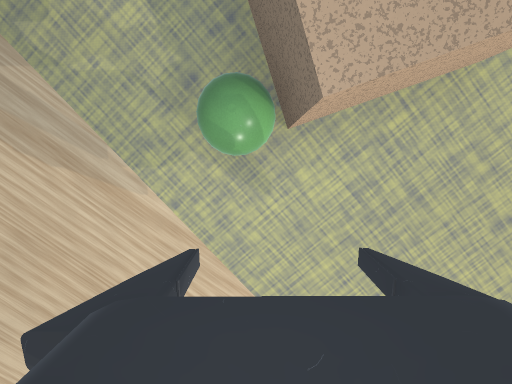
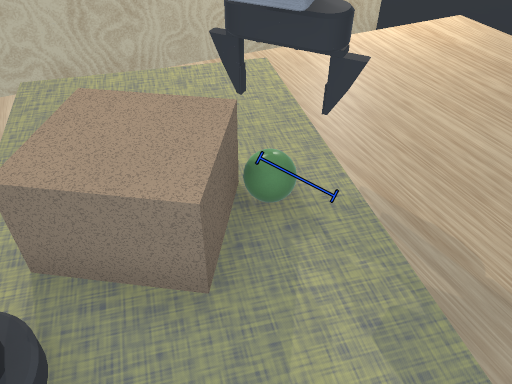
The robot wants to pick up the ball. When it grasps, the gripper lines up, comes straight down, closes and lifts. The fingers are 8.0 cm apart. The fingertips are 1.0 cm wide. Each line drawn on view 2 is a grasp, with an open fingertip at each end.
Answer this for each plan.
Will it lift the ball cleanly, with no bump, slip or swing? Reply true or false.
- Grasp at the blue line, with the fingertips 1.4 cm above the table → false
